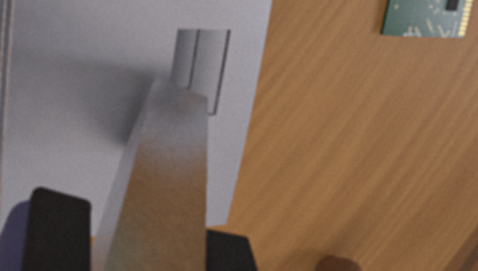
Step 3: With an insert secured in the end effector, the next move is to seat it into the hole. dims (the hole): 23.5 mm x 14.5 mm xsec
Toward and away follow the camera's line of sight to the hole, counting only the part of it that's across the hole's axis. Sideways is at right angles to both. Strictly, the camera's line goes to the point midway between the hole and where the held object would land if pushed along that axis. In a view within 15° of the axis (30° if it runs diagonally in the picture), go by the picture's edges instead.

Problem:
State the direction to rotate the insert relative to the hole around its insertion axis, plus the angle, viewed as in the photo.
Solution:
counterclockwise, 14°
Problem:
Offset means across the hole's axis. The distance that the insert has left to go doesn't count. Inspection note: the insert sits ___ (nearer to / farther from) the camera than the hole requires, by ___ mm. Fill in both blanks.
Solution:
Farther from, 1.7 mm
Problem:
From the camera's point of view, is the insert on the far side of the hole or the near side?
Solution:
The far side
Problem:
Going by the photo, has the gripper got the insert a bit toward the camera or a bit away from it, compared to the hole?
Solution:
A bit away from the camera, 1.7 mm.
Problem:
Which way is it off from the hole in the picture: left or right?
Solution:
Left
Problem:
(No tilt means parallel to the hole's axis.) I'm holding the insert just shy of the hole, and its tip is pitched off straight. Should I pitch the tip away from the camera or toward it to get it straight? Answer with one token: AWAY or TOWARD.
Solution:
TOWARD
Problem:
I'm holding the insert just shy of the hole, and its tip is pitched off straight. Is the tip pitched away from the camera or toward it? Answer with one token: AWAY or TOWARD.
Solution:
AWAY
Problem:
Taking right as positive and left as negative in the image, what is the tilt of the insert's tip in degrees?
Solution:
16°
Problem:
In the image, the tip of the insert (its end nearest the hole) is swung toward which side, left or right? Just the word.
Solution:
right
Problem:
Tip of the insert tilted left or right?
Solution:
Right
